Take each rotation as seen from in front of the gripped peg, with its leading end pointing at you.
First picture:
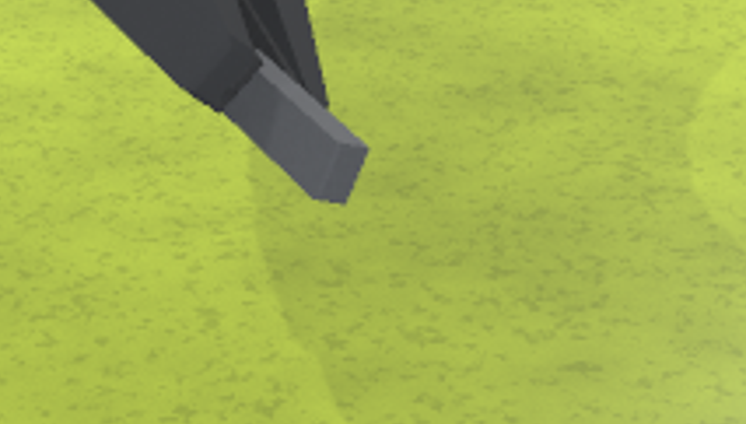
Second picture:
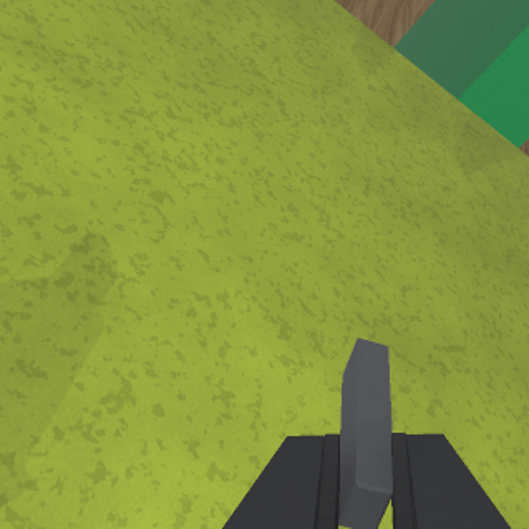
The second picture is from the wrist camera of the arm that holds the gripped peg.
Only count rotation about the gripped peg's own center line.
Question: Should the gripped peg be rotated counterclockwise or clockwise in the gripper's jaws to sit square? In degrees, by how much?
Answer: clockwise, 19°
